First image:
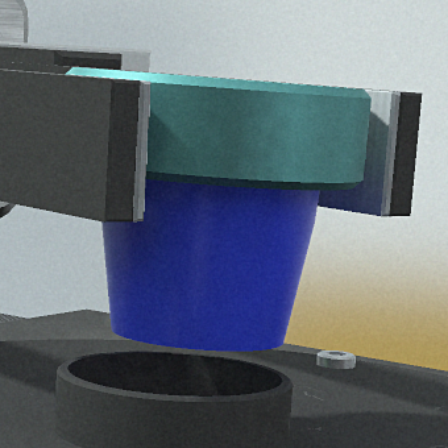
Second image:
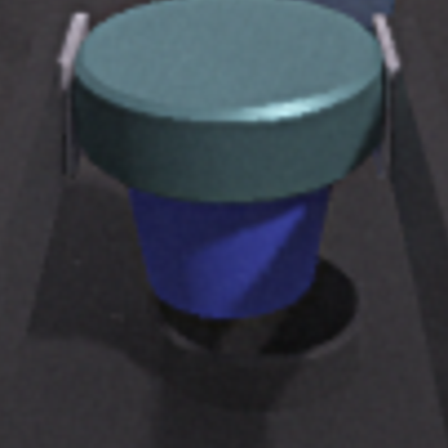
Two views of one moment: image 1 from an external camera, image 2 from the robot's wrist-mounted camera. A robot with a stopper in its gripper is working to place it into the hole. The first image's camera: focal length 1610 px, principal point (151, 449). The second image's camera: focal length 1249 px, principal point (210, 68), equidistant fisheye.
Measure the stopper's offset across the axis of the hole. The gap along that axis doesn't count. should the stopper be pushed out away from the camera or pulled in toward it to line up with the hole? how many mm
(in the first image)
pulled in toward the camera, 2.8 mm
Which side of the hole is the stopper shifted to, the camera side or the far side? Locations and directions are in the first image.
The far side, 2.8 mm.
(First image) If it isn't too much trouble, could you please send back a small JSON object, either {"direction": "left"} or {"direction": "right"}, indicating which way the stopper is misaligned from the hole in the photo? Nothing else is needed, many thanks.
{"direction": "right"}
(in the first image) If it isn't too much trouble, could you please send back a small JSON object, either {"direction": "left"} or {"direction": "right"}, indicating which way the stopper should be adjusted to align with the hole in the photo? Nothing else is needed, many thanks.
{"direction": "left"}
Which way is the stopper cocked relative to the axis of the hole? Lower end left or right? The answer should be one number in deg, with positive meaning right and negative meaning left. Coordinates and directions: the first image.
-1
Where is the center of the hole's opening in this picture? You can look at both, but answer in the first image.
(175, 373)
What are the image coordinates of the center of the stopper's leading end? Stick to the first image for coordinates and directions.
(197, 335)
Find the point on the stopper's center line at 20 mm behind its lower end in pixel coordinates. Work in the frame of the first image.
(210, 180)
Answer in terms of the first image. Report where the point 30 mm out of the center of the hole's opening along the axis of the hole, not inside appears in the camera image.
(189, 137)
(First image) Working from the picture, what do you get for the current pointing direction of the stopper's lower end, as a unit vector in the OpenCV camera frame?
[-0.07, 0.97, 0.23]
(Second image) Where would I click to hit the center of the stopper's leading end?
(230, 270)
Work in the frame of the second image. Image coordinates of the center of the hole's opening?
(257, 296)
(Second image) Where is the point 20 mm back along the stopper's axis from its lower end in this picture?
(229, 137)
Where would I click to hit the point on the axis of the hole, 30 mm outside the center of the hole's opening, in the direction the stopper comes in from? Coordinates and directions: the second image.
(262, 98)
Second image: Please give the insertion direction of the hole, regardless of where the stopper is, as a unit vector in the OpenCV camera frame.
[0.00, 0.92, 0.40]
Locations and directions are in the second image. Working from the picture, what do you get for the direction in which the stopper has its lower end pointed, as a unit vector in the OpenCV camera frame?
[0.02, 0.92, 0.40]
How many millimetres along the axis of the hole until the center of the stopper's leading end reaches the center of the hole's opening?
4.6 mm
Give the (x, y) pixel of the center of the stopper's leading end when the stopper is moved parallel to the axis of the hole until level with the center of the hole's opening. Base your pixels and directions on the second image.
(230, 298)
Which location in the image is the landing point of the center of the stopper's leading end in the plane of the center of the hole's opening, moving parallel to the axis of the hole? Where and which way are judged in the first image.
(195, 370)
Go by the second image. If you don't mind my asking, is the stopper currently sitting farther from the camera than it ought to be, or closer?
closer
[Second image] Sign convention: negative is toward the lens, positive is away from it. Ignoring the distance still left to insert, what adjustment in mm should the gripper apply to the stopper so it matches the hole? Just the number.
0.6
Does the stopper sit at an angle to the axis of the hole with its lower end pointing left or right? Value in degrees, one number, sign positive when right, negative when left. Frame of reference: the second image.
+1
